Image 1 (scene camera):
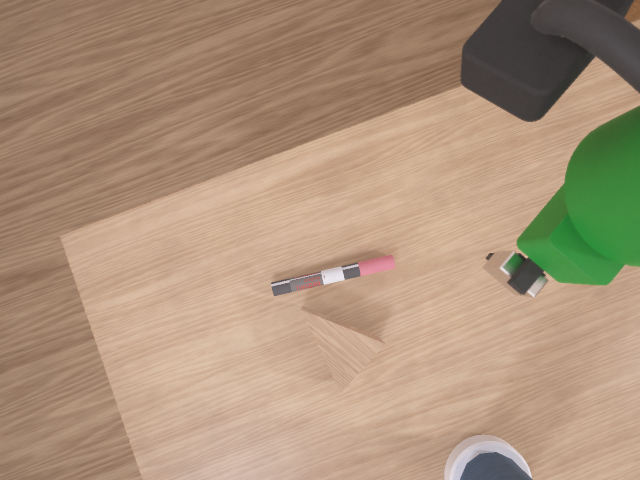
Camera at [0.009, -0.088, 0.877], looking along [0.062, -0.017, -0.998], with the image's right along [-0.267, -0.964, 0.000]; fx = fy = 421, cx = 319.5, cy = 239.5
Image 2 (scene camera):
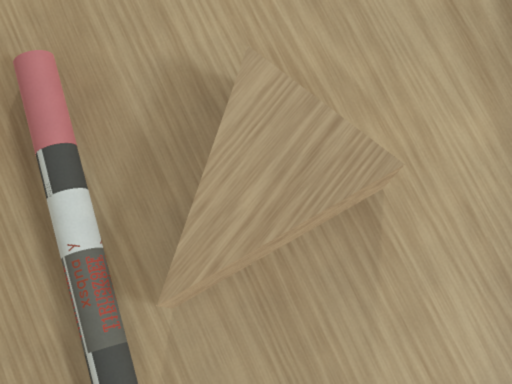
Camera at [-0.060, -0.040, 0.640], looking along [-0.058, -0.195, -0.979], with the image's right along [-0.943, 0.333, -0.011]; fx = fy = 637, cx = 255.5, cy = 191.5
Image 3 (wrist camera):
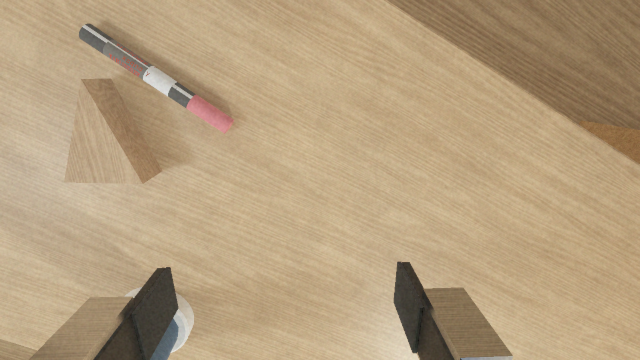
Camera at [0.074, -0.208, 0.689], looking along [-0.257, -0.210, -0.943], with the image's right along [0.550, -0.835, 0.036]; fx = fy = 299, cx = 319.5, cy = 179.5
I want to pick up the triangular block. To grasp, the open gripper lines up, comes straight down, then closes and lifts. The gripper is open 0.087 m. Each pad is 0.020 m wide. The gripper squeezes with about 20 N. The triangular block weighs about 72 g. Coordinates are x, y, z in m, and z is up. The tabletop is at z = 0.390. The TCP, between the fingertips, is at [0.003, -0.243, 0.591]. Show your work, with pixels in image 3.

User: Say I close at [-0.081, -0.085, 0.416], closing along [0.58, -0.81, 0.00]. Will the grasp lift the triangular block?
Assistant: Open fingertips: [53, 149] and [151, 145]
Their height above the table: 0.026 m
Way in: clear.
The fingers overlap it by 0.012 m from their tips.
Width at the pads: 0.053 m
Once gripped, the pads press on it about 20° from head-on.
Weight: about 72 g
Center of mass: [110, 146], 0.001 m horizontally from the middle of where it's gripped
The pads can hold that.
Answer: Yes
